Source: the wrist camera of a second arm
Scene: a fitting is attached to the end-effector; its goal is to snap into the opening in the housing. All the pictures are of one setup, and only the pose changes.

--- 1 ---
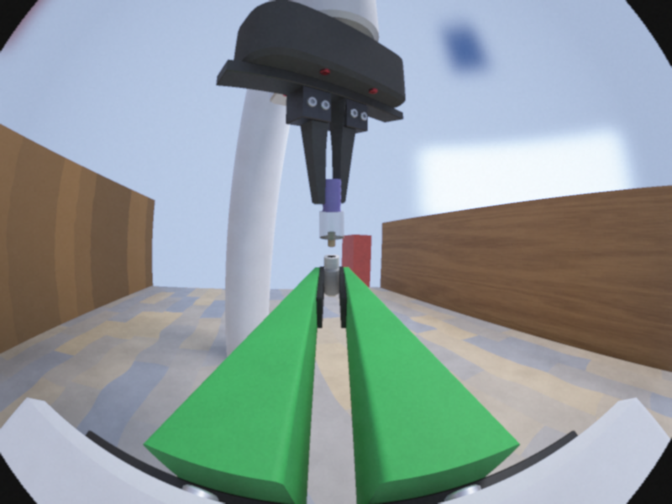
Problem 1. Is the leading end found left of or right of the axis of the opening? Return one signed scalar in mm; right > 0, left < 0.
0.0
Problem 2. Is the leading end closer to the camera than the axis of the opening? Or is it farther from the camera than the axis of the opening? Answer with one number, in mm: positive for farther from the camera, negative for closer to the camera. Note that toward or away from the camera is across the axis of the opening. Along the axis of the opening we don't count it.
0.0
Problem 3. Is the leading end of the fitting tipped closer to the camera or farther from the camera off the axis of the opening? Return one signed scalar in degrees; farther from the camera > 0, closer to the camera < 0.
0
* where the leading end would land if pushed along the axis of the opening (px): [331, 256]

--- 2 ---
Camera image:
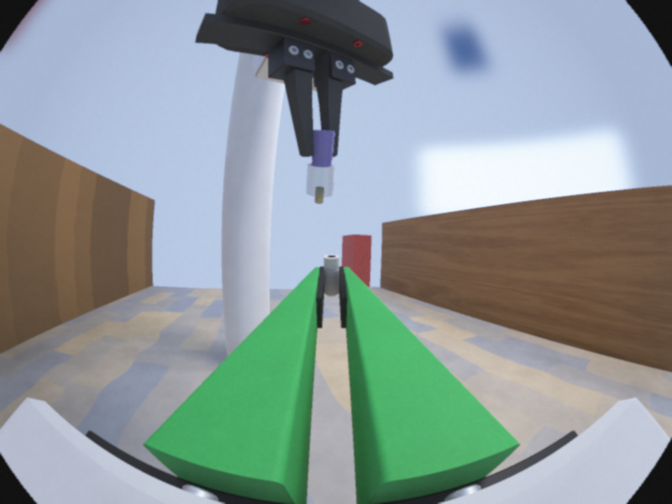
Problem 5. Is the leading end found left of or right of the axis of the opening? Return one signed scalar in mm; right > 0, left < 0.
-6.7
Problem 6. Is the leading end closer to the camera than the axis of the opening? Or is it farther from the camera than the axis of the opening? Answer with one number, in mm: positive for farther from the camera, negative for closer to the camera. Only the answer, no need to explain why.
-6.3
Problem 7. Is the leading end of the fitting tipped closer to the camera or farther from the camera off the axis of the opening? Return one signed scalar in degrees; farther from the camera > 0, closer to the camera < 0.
15
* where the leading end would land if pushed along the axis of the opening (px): [319, 259]

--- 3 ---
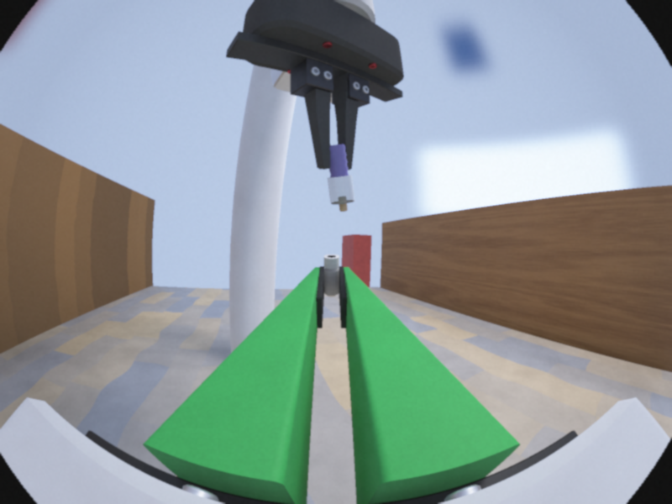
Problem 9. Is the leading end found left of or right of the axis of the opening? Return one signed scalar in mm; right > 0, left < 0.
6.7
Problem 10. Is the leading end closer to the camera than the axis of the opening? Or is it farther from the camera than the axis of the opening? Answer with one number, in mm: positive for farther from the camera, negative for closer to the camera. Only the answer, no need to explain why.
5.2
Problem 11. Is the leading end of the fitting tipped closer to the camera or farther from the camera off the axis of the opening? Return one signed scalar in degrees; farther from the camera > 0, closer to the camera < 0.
5
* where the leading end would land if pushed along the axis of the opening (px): [343, 254]

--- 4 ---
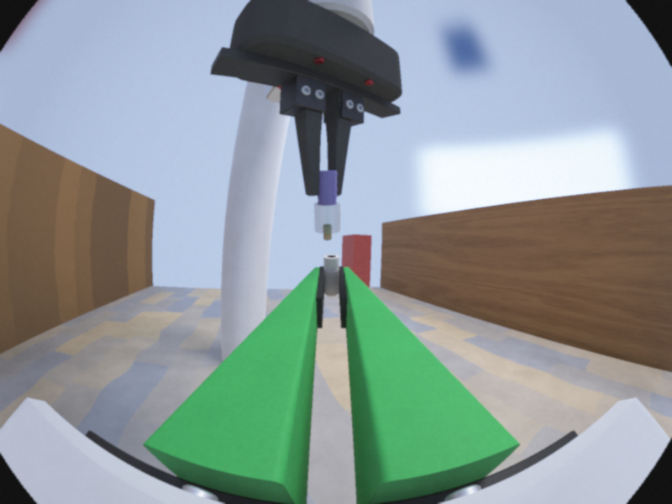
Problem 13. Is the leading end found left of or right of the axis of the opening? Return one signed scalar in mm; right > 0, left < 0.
-2.3
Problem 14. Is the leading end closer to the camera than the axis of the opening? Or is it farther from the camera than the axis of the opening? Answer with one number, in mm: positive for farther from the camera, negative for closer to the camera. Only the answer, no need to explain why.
-2.2
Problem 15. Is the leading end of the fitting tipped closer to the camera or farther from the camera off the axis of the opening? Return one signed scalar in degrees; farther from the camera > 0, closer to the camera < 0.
5
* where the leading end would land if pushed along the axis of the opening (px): [327, 257]
